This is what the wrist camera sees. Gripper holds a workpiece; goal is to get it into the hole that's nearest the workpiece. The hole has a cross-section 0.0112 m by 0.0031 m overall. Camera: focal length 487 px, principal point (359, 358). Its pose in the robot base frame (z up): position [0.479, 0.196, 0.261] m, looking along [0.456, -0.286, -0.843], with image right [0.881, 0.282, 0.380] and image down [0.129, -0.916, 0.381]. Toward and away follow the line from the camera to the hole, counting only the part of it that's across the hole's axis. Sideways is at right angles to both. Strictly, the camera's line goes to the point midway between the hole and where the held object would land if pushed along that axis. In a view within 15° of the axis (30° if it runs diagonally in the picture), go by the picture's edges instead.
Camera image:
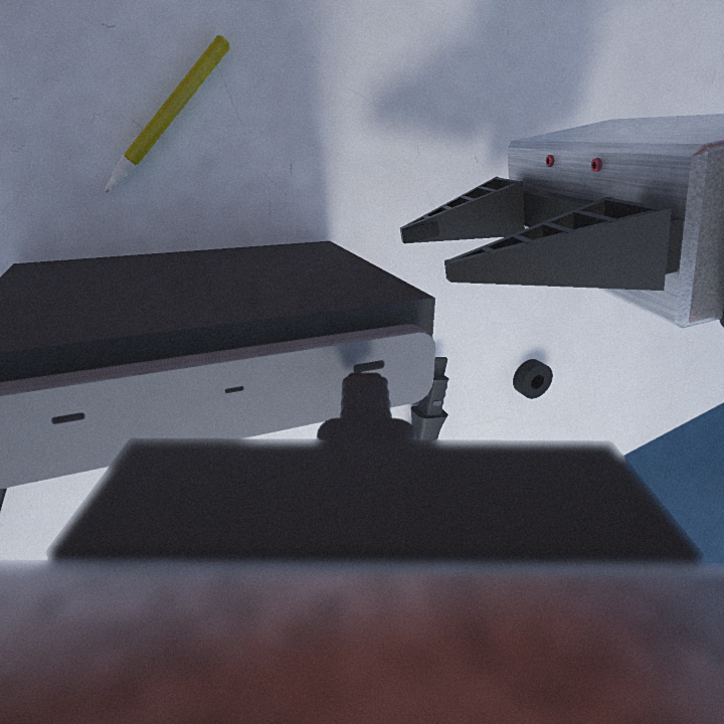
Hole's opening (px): (369, 366)
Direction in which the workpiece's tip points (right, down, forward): [0.00, -0.42, 0.91]

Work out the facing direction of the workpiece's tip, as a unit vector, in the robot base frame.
[0.36, 0.12, -0.92]
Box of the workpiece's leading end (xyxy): [349, 372, 379, 379]
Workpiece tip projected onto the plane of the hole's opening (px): (360, 371)

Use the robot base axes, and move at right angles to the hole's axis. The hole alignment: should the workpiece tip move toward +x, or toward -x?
+x

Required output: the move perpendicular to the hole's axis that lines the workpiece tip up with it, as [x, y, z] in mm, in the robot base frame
[2.6, 2.1, 0.0]
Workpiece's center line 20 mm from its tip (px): (365, 408)
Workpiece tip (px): (364, 376)

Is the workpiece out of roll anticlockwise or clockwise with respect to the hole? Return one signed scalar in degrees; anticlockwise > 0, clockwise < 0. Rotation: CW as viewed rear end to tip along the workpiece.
0
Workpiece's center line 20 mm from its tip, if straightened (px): (391, 405)

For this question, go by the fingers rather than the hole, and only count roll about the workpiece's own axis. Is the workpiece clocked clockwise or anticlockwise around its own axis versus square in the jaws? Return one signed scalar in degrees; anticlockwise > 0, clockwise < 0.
0

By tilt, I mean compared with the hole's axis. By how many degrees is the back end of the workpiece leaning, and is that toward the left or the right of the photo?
17°, toward the left.
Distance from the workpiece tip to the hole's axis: 3.4 mm
